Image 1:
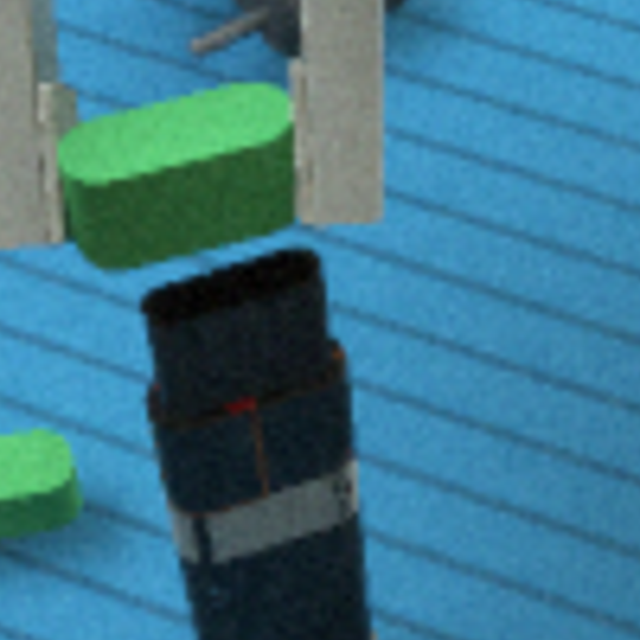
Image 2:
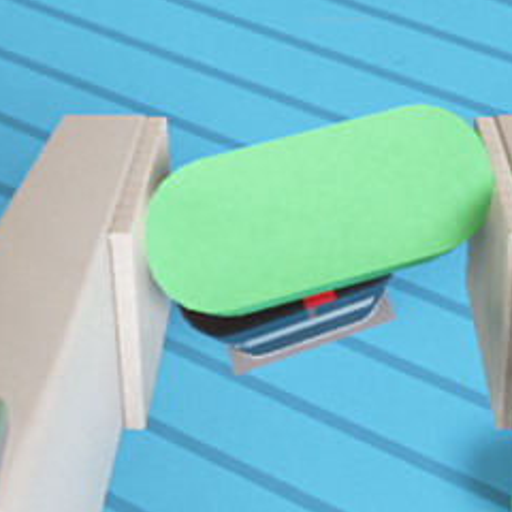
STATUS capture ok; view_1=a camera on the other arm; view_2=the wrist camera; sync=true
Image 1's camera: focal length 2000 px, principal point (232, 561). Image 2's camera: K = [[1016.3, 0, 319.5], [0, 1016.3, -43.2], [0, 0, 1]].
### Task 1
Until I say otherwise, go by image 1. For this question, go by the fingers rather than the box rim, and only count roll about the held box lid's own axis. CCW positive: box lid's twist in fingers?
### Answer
+15°

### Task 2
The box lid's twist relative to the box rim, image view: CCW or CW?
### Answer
CW

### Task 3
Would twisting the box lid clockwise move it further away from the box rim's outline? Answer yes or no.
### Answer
Yes

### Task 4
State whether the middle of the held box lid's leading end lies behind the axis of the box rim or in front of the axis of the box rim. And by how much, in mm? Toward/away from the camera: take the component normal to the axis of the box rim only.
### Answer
1 mm behind

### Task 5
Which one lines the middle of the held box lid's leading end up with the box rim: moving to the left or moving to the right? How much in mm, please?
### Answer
4 mm right

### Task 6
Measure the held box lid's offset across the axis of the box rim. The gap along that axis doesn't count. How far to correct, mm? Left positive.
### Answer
-4 mm

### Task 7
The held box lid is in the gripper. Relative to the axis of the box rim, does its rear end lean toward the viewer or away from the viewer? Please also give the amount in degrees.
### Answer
3° away

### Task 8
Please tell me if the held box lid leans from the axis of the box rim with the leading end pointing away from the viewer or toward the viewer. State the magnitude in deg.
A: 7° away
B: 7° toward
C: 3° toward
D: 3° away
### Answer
C
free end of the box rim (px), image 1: (232, 286)
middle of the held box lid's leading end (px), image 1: (190, 222)
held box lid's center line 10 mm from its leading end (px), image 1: (181, 166)
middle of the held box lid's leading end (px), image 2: (319, 223)
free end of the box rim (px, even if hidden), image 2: (283, 240)
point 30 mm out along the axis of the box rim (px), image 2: (269, 194)
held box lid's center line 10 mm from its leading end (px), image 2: (319, 212)
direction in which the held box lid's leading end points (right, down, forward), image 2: [0.00, 0.35, 0.94]
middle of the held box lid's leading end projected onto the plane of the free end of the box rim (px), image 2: (320, 240)
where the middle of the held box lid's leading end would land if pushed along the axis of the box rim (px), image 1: (201, 288)
